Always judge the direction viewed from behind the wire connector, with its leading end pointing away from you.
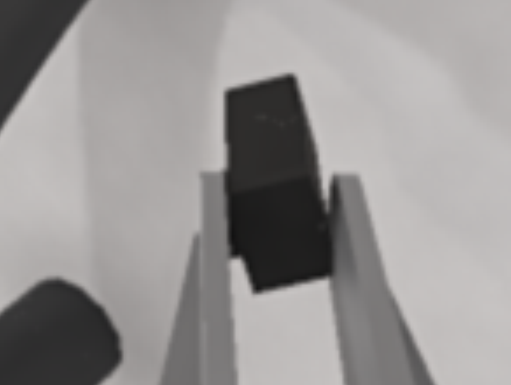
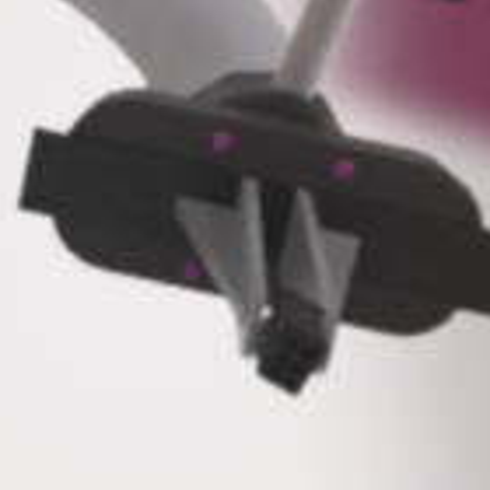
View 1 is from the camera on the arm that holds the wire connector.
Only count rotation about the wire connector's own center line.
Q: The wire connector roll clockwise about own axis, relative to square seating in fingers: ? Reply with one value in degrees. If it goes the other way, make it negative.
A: -18
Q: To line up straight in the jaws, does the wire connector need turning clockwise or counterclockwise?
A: clockwise
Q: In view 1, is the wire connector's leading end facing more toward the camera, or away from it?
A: away
